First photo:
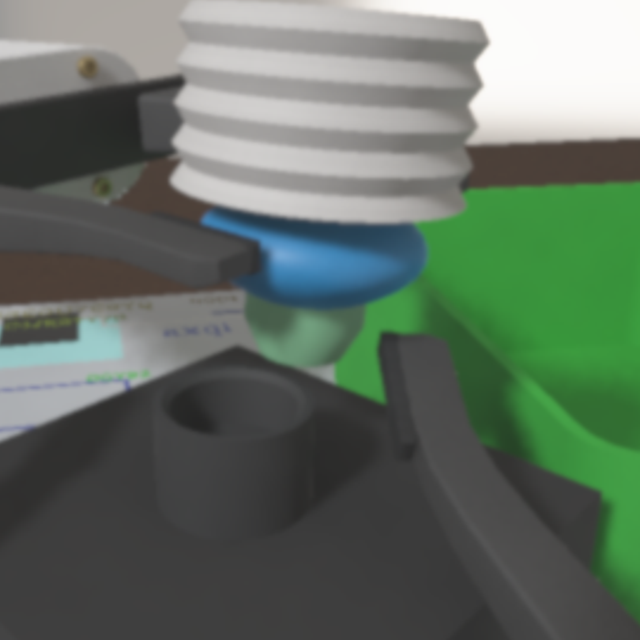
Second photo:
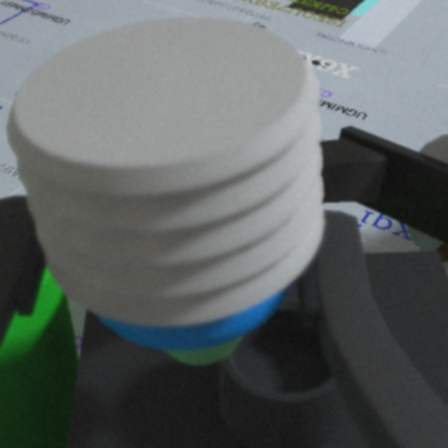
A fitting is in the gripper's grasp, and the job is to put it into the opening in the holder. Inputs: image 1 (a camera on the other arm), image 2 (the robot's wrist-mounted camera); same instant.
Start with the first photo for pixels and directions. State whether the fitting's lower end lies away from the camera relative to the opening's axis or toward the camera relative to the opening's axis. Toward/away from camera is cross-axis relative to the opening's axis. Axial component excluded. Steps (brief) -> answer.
The first photo: leading end at [300, 350], opening at [233, 399]
The second photo: leading end at [202, 334], opening at [285, 345]
Let g be the gap along the axis, d the offset away from the first photo's camera, and s the offset to the right in the first photo
s ≈ 9.6 mm
In the first photo it looks 7.2 mm out along the axis: 0.89 g + 0.46 d - 0.02 s = 7.2
In the second photo it looks 0.6 mm out along the axis: 0.65 g - 0.59 d + 0.48 s = 0.6
Solving: g = 3.1 mm, d = 10.2 mm
So: Away
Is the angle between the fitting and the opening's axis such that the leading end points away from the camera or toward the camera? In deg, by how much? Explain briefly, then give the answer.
Leading end at [300, 350]
30 mm back along its center line: [320, 149]
If it were straight, that would be at [304, 150]
The difference has a component of 2.0 px away from the camera
At about 1.4 px/mm, that's 2.0 / 1.4 = 1.4 mm
Its tail end leans asin(1.4 / 30) = 3° that way, so its leading end points toward the camera
So: 3° toward
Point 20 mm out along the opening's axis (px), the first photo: [232, 263]
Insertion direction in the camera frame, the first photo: [0.01, 0.94, 0.34]
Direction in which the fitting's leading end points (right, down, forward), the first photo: [-0.07, 0.95, 0.29]
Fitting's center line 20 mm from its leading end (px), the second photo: [187, 244]
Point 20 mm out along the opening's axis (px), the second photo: [290, 258]
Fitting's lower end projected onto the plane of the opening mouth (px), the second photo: [202, 347]
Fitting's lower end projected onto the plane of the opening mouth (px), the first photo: [300, 369]
